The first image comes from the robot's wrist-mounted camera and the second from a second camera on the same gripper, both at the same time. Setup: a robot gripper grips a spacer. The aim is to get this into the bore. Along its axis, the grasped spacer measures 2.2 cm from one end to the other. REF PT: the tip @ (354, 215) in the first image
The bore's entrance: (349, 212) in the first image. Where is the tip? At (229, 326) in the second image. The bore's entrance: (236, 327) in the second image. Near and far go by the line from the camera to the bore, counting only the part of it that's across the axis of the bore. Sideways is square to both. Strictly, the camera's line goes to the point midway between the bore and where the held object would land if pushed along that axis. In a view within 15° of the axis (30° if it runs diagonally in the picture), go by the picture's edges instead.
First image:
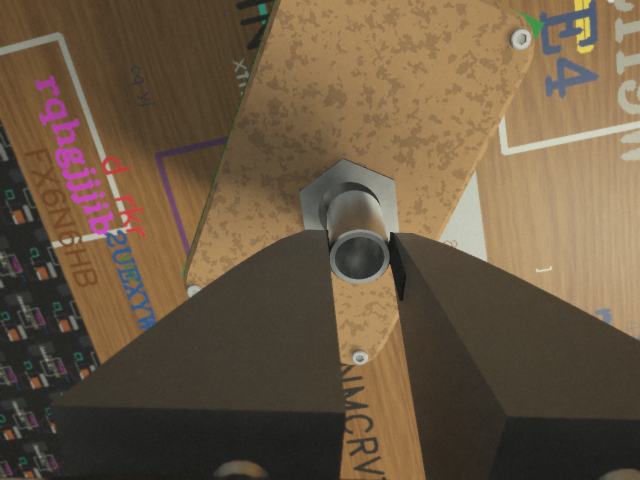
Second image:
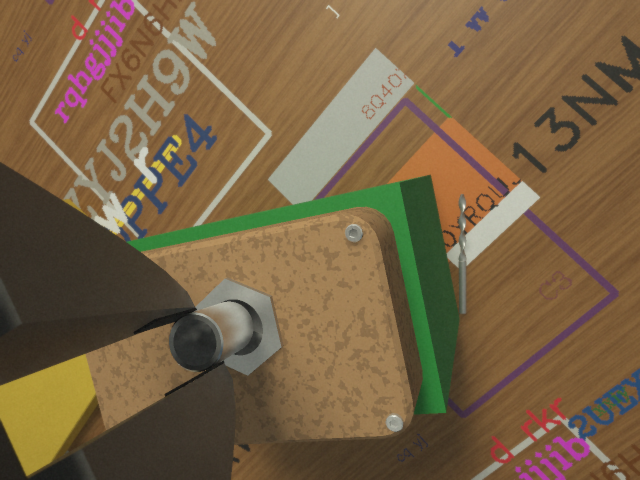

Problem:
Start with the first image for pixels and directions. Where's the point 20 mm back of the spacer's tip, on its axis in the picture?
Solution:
(359, 254)
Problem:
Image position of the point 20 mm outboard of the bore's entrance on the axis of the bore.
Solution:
(348, 236)
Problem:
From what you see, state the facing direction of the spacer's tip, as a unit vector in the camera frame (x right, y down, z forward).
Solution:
[0.01, -0.48, 0.88]
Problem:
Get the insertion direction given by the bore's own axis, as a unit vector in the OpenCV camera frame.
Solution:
[0.07, -0.32, 0.95]
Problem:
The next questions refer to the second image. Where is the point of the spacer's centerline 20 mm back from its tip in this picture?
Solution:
(197, 341)
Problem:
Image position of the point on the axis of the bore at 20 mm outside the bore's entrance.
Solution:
(198, 353)
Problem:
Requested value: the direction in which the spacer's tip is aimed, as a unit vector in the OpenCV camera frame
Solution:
[0.20, 0.00, 0.98]
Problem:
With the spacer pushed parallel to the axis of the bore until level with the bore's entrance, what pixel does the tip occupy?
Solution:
(233, 323)
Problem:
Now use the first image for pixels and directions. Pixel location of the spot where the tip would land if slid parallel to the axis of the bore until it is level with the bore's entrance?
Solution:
(354, 212)
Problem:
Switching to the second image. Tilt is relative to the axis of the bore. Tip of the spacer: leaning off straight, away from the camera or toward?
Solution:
Away
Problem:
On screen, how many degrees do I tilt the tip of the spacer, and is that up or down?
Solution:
4°, up
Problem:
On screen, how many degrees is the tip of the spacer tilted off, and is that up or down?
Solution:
4°, down
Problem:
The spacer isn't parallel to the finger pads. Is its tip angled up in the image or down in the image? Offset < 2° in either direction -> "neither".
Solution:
neither
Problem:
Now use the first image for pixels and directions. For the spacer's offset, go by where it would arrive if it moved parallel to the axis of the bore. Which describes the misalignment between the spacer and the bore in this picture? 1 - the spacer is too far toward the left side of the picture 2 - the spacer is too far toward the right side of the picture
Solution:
2
